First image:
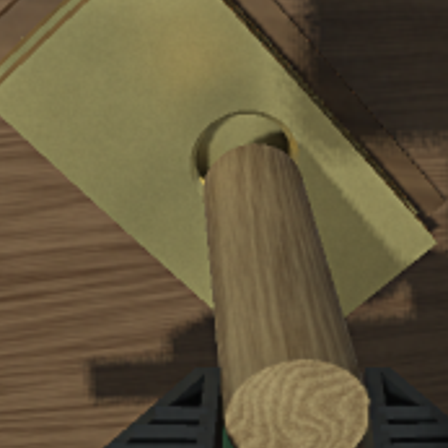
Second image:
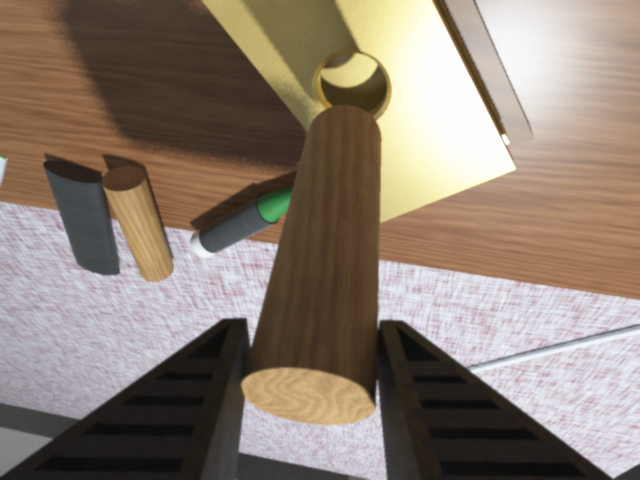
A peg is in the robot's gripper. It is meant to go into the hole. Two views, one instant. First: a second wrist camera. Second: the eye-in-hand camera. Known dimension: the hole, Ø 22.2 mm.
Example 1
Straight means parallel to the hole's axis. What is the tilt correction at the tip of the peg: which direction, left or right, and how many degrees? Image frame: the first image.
Left, 4°
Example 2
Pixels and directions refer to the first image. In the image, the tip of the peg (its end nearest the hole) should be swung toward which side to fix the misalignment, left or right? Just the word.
left
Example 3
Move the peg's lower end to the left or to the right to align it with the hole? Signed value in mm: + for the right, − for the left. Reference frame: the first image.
+0.3
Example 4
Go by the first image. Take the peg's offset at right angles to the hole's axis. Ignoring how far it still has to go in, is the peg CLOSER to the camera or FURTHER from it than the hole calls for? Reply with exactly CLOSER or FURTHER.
CLOSER
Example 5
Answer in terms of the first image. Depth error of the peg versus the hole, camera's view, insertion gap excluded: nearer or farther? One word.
nearer
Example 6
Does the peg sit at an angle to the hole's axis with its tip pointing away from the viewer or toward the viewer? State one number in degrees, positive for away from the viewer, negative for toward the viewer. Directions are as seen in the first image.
+1
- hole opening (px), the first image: x=244, y=162
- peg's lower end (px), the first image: x=253, y=190
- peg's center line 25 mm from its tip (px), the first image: x=265, y=250
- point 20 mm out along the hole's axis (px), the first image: x=259, y=202
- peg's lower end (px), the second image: x=344, y=139
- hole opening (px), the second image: x=351, y=91
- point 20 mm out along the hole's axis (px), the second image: x=340, y=124
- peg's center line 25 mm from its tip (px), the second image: x=336, y=197
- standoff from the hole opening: 21.6 mm
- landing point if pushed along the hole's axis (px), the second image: x=354, y=103
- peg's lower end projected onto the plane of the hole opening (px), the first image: x=238, y=148
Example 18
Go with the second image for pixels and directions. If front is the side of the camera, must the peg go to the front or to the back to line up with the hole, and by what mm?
To the front, 3.3 mm.
